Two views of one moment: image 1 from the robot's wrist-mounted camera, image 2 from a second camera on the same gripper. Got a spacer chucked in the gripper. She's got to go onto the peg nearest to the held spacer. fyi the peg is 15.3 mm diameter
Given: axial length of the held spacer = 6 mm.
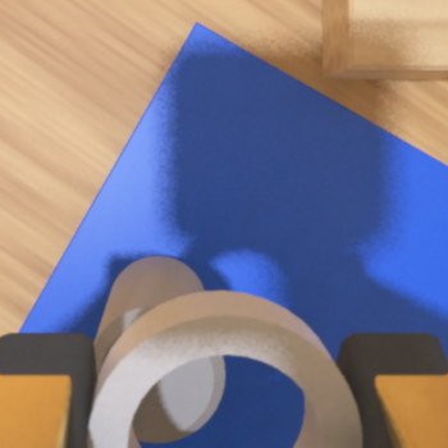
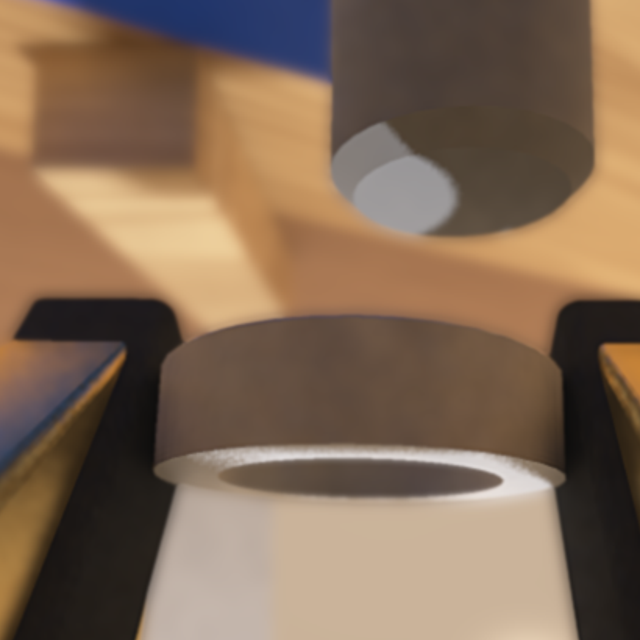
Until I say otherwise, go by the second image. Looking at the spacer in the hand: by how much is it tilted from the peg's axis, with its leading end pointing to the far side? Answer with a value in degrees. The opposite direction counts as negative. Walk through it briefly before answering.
If it were straight, the spacer would be seen about 80° from end-on
It's seen about 74° from end-on
Its rear end leans 80 - 74 = 6° to the near side, so its leading end points to the far side
Final answer: 6
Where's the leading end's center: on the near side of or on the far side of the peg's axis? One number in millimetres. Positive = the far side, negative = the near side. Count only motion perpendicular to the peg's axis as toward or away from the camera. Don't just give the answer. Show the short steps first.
The second image: leading end at (363, 382), peg at (461, 199)
The first image: leading end at (217, 408), peg at (156, 379)
Let g be the gap along the axis, d the offset away from the second image's camera, and s the offset to the right in the second image
s ≈ -5.7 mm
In the second image it looks 10.0 mm out along the axis: 0.92 g + 0.39 d + 0.03 s = 10.0
In the first image it looks 2.4 mm out along the axis: 0.36 g - 0.93 d + 0.03 s = 2.4
Solving: g = 10.5 mm, d = 1.3 mm
Final answer: 1.3
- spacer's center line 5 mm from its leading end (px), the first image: (223, 440)
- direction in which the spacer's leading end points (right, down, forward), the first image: [0.00, -0.12, 0.99]
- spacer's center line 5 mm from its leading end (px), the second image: (362, 466)
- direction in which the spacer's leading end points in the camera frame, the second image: [0.01, -0.98, 0.20]
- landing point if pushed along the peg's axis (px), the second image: (364, 210)
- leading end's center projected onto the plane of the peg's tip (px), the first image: (208, 366)
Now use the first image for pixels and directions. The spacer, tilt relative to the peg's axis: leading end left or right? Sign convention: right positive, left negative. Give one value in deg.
0
